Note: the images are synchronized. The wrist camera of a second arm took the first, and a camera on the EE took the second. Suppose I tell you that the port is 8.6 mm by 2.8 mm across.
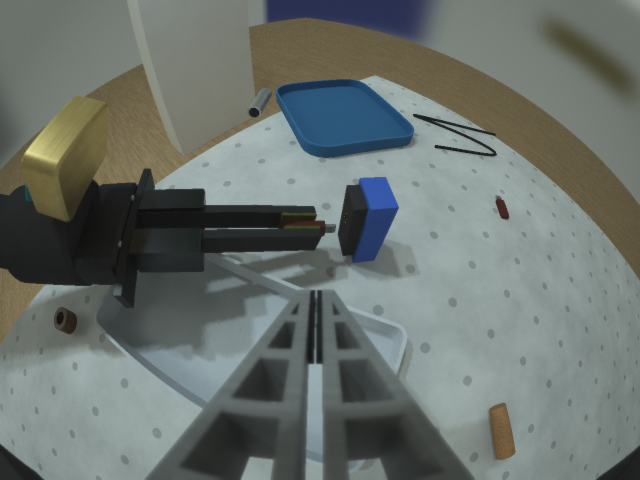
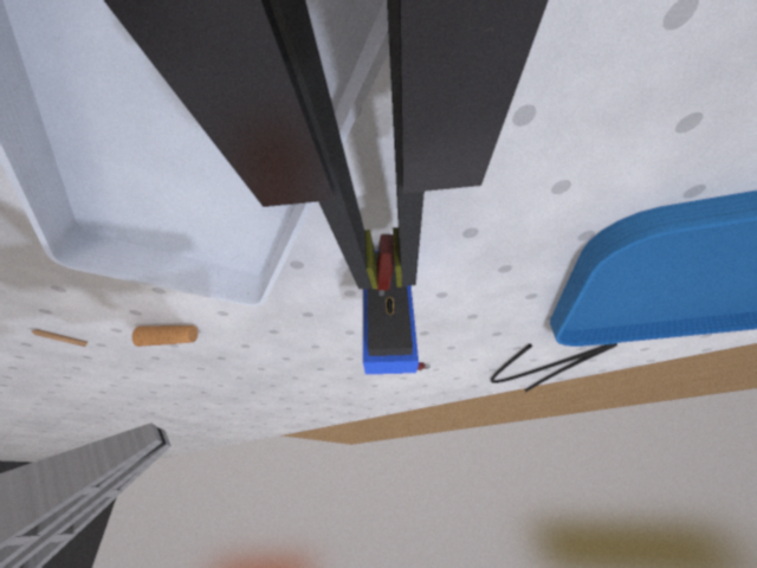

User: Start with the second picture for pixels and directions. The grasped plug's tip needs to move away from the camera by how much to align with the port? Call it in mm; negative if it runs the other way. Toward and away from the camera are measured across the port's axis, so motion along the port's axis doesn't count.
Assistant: -5.3
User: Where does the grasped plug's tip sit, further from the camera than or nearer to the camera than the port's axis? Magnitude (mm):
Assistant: 5.3 mm further
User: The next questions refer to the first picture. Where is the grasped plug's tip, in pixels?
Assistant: (335, 228)
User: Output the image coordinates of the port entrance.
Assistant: (345, 218)
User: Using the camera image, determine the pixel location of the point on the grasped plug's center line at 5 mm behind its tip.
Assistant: (327, 228)
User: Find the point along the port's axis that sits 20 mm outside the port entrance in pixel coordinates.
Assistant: (315, 220)
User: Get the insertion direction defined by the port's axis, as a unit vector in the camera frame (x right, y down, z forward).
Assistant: [0.99, -0.10, 0.12]
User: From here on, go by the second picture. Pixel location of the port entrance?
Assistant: (389, 305)
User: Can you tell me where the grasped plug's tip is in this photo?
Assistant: (381, 288)
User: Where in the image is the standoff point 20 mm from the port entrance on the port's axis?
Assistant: (389, 282)
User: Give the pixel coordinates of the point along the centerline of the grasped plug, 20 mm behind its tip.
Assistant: (384, 262)
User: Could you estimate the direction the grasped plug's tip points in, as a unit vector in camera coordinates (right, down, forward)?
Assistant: [-0.04, 0.55, 0.83]
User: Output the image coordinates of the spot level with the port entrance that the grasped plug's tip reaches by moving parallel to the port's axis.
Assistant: (381, 296)
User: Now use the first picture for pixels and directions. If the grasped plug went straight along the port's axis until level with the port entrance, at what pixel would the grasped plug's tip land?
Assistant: (345, 227)
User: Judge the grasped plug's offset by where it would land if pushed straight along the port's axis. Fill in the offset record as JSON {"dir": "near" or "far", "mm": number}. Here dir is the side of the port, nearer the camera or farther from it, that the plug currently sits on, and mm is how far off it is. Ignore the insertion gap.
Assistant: {"dir": "far", "mm": 2.2}
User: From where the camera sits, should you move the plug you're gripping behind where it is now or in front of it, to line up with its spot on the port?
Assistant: In front
